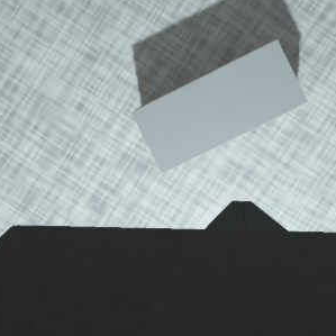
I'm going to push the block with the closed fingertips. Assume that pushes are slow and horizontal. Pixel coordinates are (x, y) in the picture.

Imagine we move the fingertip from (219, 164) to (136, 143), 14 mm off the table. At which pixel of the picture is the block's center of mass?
(218, 103)

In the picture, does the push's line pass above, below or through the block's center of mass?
Below it

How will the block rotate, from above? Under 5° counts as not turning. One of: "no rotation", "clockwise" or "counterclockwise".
clockwise
